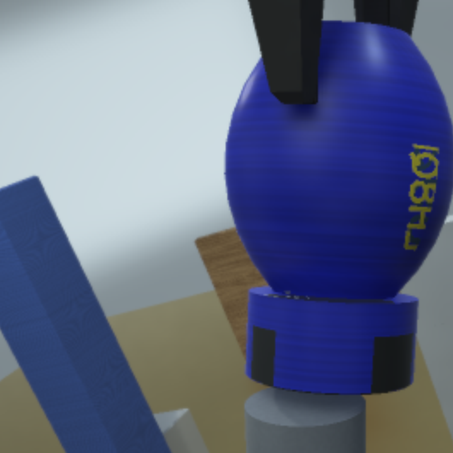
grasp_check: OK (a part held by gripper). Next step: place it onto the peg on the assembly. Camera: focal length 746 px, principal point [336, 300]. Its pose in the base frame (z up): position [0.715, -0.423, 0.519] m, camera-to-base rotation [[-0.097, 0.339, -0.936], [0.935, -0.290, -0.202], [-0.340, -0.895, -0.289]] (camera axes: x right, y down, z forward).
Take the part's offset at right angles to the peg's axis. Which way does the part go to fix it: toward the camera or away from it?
Toward the camera, 6.2 mm.
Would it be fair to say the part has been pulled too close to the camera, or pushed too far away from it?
pushed
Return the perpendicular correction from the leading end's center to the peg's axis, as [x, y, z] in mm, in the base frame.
[6.7, -2.8, 1.8]
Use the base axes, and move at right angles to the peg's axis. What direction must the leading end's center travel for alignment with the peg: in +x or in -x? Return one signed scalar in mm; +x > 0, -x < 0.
6.7
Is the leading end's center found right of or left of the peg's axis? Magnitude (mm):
right, 4.1 mm
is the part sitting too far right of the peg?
yes
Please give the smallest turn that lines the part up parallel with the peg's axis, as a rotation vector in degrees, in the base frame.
[3, 7, -2]
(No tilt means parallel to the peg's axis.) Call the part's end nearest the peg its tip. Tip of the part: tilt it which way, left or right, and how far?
4° to the right
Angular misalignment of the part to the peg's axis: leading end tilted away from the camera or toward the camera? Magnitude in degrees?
toward, 7 degrees
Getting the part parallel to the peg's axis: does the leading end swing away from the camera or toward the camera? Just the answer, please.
away
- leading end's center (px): [329, 376]
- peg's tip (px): [305, 402]
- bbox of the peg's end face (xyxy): [244, 382, 366, 426]
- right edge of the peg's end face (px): [365, 401]
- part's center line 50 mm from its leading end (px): [345, 77]
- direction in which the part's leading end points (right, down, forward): [-0.05, 0.99, 0.10]
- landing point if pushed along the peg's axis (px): [329, 389]
